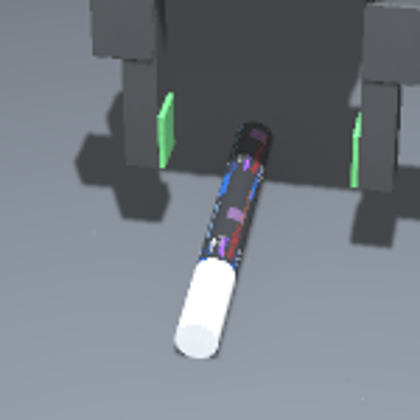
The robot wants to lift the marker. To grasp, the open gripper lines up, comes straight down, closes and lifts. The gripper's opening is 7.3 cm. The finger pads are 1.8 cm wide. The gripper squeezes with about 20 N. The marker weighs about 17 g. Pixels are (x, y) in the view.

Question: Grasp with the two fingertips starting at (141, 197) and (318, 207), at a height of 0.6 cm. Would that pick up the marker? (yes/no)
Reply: yes
